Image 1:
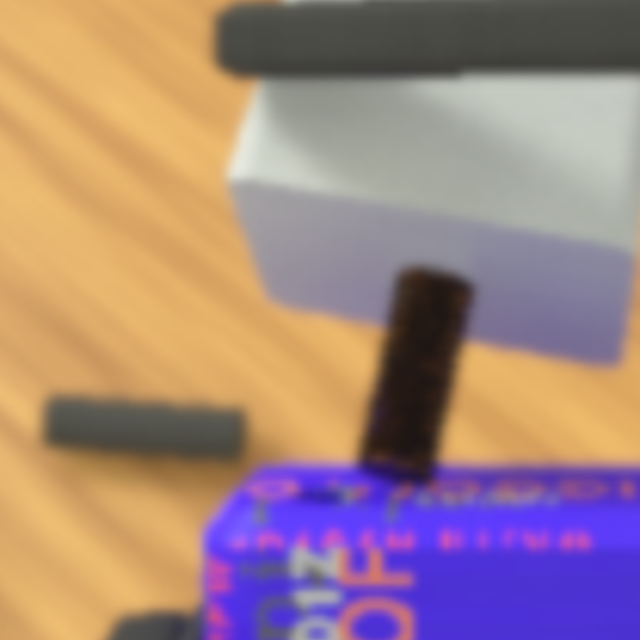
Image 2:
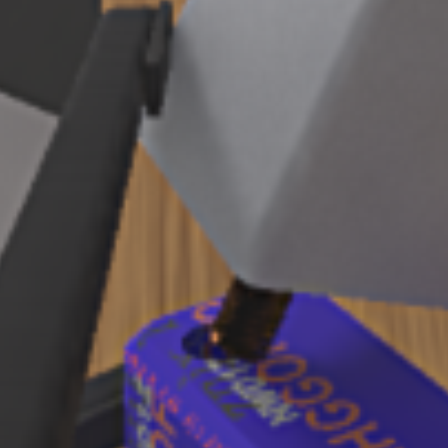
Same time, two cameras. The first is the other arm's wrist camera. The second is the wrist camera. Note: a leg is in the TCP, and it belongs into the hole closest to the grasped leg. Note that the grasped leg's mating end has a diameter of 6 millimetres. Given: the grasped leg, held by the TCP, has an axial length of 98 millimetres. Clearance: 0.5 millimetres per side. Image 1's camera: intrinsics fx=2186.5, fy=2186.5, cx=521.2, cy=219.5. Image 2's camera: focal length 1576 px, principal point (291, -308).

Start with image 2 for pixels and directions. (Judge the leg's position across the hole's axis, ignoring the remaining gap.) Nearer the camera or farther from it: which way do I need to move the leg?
Farther from it.
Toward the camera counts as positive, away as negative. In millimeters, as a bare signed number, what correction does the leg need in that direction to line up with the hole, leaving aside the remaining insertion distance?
-3
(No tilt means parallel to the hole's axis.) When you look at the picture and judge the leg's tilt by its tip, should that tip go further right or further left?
The tip should go further right.
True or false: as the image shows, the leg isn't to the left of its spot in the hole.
True
